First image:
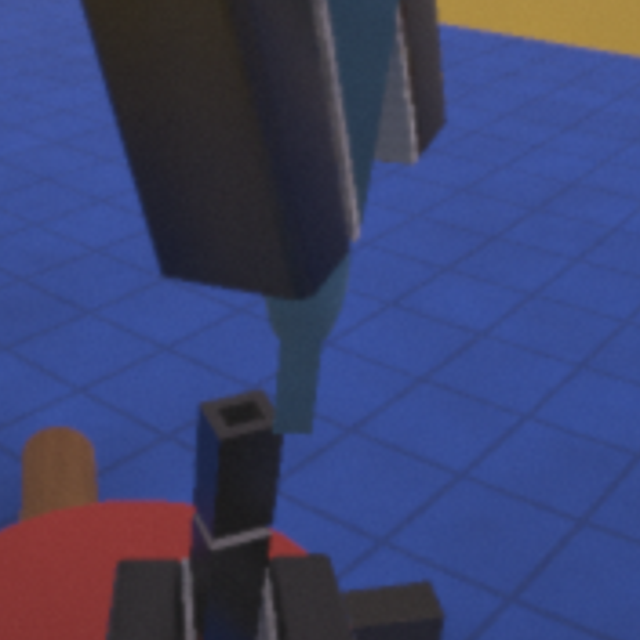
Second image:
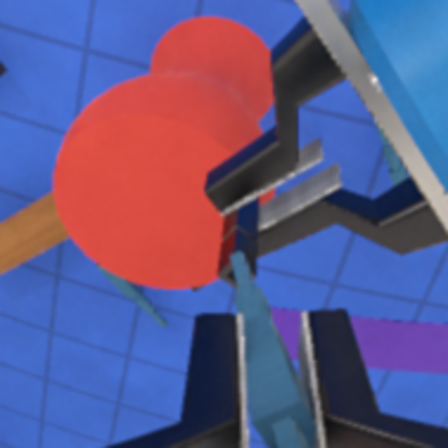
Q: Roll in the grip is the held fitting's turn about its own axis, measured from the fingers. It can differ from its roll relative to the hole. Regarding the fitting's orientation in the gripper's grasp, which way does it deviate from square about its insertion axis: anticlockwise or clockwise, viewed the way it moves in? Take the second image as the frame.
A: Anticlockwise
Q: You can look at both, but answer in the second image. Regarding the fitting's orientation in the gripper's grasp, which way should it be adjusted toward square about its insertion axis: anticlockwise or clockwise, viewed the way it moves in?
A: Clockwise
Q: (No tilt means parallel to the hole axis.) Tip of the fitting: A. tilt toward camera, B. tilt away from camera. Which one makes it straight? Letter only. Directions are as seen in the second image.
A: A
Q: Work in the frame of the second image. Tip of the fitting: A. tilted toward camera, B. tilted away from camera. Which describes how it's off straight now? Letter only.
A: B
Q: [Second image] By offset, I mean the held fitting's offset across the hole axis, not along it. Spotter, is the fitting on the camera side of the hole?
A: Yes
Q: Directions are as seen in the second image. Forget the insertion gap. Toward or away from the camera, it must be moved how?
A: Away from the camera
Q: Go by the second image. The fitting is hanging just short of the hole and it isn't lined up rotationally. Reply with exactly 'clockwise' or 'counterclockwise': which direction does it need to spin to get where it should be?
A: counterclockwise
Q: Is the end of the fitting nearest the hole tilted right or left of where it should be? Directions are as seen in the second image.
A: left
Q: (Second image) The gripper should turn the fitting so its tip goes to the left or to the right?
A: So the tip goes to the right.
